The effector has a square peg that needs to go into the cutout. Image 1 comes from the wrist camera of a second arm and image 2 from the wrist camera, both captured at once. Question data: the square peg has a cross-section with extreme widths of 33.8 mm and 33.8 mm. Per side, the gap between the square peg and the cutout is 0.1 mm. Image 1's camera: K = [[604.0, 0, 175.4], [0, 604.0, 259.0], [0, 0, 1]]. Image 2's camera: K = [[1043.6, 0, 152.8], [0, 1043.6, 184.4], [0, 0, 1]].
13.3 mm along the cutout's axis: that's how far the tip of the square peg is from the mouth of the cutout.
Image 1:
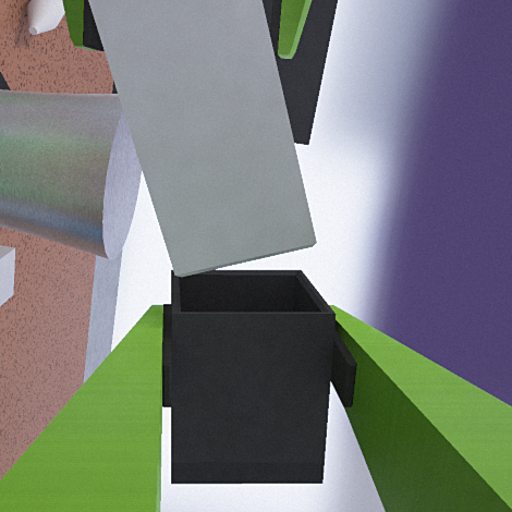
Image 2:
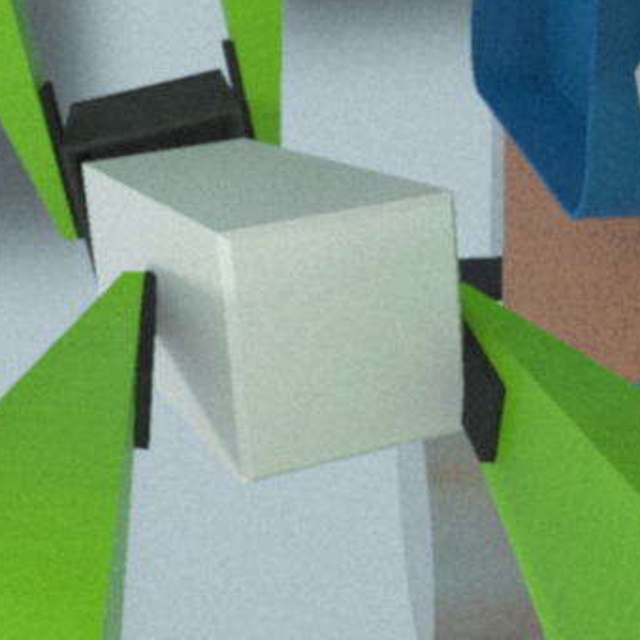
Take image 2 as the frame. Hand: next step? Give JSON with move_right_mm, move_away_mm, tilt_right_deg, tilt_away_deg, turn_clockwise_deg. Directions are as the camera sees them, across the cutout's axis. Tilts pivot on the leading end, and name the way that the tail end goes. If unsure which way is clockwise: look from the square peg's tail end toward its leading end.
{"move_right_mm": 0.0, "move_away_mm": 0.1, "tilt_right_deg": -16, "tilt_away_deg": 6, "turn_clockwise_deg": -8}

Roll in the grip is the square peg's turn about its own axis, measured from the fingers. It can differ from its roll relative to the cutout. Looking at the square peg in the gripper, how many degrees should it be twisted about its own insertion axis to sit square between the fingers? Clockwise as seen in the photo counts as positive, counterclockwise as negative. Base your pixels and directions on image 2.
9°

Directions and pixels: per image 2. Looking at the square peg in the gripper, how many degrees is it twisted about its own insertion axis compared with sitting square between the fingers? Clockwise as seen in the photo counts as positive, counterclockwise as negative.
-9°
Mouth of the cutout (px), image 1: (244, 289)
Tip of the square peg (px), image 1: (245, 240)
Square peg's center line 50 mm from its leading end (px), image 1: (193, 43)
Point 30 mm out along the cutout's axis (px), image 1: (248, 175)
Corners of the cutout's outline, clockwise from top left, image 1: (178, 271), (295, 271), (324, 310), (180, 310)
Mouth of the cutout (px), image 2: (170, 212)
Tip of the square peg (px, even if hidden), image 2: (173, 232)
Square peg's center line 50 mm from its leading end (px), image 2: (271, 290)
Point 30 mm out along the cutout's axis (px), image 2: (177, 262)
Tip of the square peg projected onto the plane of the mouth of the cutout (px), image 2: (170, 212)
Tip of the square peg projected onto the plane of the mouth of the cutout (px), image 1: (244, 289)
